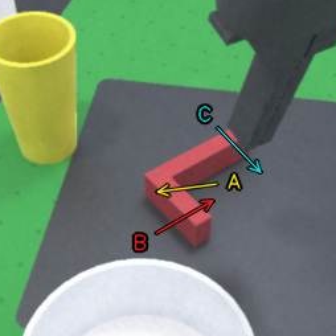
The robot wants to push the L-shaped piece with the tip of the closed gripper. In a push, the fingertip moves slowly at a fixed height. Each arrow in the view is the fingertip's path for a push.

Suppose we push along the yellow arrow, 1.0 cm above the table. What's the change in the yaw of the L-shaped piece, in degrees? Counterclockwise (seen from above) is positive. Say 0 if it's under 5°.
-9
